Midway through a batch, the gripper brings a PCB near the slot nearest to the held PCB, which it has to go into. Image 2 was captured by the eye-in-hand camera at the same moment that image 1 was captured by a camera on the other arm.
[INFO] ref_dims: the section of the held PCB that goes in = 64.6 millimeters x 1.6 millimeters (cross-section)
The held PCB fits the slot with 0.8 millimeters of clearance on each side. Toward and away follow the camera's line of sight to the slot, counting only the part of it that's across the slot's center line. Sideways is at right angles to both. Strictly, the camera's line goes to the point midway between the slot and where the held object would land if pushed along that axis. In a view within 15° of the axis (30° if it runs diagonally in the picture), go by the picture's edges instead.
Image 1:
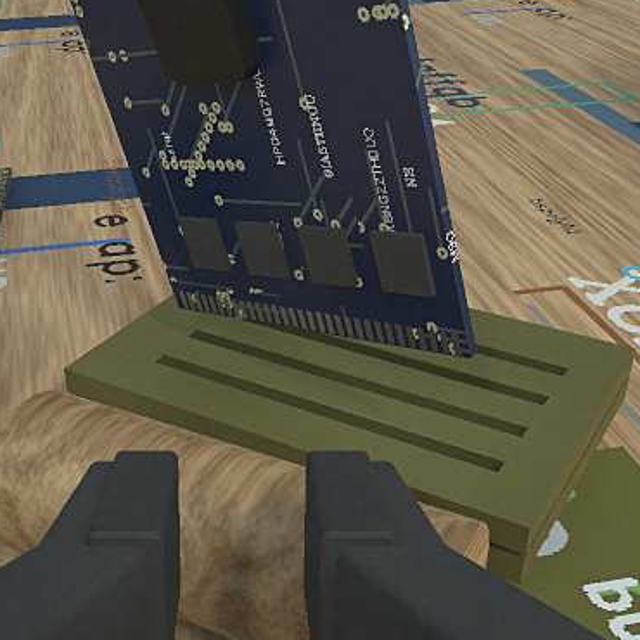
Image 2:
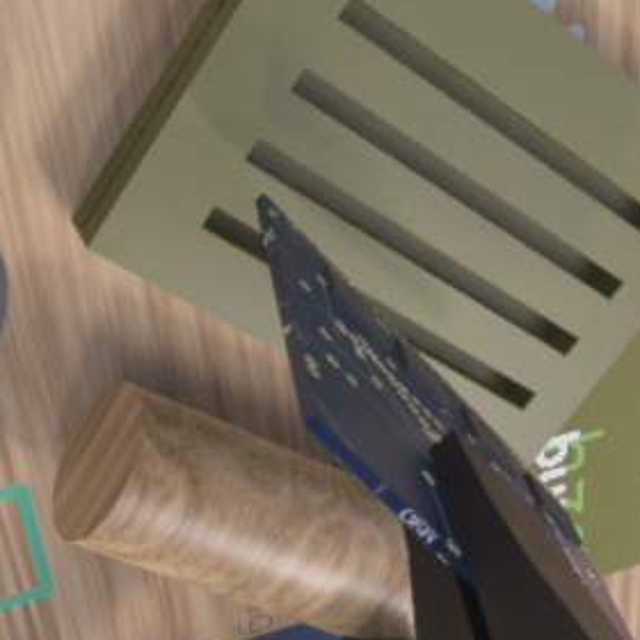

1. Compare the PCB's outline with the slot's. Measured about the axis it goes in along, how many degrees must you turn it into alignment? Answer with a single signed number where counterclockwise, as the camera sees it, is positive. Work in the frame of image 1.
+12.0 degrees
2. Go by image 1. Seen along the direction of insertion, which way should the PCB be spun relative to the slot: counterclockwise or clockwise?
It should be spun counterclockwise.
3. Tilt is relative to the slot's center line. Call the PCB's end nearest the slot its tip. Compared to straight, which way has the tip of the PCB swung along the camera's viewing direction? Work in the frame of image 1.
Toward the camera
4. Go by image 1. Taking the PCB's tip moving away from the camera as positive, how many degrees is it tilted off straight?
-2.4°
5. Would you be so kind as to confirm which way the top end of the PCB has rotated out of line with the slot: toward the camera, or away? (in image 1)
Away
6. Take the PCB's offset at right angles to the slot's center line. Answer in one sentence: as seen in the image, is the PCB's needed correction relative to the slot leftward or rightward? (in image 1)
Its needed correction is rightward.
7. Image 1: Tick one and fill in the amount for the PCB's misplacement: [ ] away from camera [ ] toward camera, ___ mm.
Away from camera, 0.7 mm
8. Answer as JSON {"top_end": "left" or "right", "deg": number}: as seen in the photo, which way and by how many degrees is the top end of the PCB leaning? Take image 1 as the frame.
{"top_end": "left", "deg": 15.2}
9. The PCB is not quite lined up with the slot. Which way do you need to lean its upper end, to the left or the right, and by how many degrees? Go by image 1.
To the right, 15.2°
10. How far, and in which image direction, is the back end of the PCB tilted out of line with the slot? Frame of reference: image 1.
15.2° to the left
